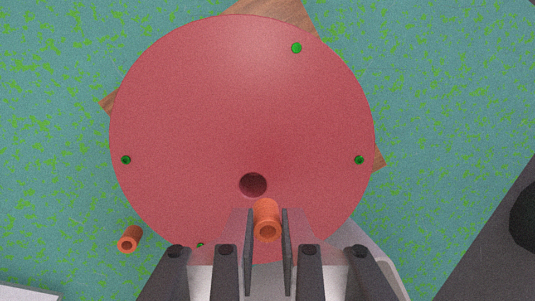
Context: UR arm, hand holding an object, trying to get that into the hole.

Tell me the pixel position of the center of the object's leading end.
(265, 208)
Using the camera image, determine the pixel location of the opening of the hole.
(252, 186)
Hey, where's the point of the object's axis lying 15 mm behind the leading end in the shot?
(267, 231)
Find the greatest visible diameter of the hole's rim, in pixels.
28 px
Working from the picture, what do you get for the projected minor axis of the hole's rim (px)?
25 px
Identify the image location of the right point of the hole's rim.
(266, 186)
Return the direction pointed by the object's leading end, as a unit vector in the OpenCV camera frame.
[-0.07, -0.41, 0.91]
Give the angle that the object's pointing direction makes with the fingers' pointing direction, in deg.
6°
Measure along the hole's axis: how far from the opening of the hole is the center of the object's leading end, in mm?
16.5 mm
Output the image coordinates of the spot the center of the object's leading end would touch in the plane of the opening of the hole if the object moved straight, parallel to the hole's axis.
(265, 191)
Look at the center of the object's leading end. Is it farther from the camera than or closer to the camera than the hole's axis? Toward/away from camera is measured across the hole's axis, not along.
Farther
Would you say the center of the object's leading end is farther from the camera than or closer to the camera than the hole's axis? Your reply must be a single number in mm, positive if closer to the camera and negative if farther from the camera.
-2.4
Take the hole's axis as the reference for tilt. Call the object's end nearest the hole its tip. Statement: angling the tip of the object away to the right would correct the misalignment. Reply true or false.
true
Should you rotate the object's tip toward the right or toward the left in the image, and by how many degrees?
Toward the right, 4°
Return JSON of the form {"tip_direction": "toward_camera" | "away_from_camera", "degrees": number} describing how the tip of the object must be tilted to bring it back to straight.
{"tip_direction": "away_from_camera", "degrees": 4}
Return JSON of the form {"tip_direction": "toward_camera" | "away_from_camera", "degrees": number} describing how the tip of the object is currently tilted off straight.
{"tip_direction": "toward_camera", "degrees": 4}
